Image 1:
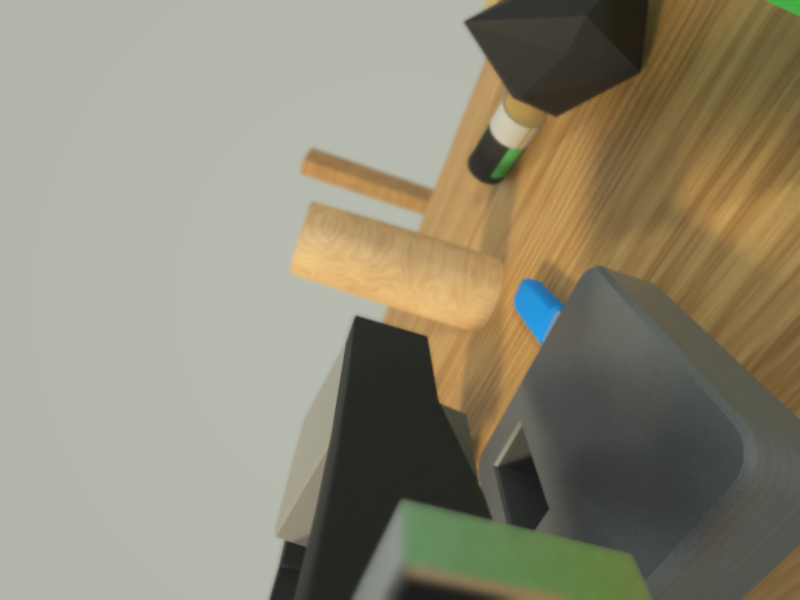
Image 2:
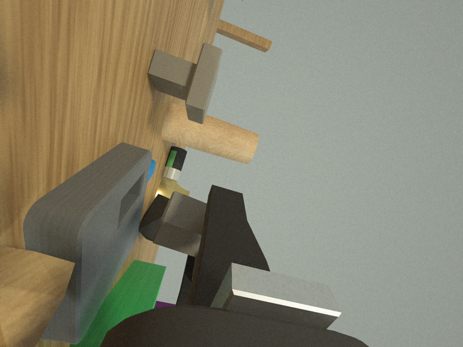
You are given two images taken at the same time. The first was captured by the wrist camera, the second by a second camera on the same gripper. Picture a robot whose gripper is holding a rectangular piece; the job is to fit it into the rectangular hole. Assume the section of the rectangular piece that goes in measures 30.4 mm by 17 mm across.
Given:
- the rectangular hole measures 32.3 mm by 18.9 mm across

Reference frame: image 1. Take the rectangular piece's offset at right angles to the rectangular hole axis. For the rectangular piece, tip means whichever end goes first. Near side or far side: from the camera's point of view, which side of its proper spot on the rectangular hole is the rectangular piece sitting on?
Near side

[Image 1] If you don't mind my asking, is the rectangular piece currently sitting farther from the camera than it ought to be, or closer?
closer

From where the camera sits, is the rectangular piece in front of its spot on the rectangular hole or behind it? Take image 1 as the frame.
in front

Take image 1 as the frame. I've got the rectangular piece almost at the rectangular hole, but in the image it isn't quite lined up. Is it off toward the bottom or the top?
bottom

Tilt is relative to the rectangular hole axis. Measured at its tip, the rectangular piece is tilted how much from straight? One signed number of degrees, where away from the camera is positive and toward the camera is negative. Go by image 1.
+5°

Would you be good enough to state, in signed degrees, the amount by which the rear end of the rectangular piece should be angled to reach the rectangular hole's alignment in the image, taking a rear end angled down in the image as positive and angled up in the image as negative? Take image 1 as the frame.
+6°

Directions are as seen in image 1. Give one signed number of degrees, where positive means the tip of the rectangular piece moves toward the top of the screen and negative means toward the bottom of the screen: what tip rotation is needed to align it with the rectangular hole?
6

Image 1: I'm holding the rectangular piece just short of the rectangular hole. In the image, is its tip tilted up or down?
Down
